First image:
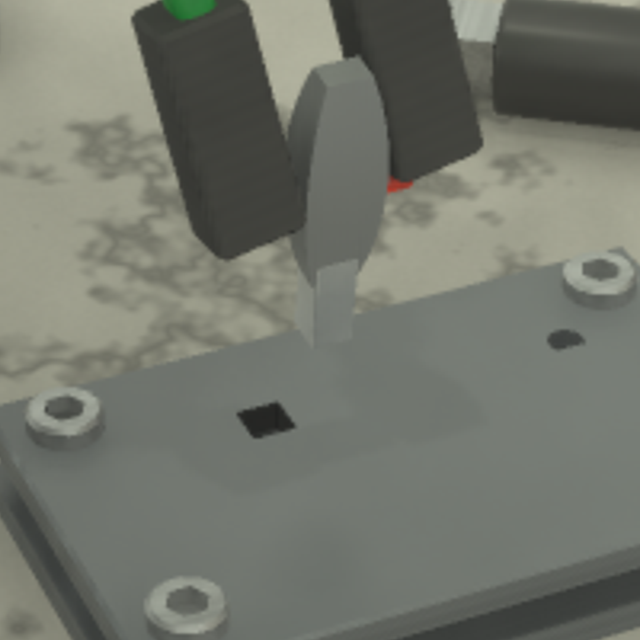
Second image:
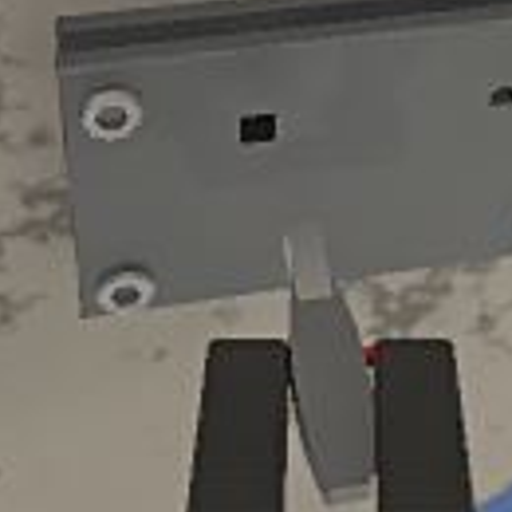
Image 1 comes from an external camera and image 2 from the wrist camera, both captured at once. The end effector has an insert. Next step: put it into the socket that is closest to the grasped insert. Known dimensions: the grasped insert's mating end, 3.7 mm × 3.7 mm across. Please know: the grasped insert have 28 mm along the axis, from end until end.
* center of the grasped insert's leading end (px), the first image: [323, 331]
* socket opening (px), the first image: [266, 420]
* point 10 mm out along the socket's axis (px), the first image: [267, 325]
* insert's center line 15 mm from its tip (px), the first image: [333, 194]
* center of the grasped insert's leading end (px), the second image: [301, 233]
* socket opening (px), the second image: [258, 128]
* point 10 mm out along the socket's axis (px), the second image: [271, 193]
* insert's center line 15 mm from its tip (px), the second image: [325, 363]
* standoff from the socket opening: 11.7 mm
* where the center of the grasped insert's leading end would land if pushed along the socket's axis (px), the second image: [284, 156]
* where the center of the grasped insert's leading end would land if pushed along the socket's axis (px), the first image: [320, 442]
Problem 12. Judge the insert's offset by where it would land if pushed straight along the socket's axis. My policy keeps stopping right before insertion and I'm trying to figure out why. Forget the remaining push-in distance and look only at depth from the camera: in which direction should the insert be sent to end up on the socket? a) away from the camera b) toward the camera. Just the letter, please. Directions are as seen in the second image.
b
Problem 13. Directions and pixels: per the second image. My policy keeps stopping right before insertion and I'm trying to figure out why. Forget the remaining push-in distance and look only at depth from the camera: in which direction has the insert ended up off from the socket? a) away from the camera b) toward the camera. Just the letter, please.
a
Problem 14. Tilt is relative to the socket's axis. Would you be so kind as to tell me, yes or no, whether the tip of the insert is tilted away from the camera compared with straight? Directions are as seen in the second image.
No
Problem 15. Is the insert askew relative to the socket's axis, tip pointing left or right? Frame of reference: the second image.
right
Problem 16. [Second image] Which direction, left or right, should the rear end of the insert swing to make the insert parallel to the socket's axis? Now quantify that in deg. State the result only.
2° right
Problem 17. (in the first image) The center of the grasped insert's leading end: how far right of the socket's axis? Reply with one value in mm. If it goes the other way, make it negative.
4.7
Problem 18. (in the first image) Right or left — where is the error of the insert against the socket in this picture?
Right
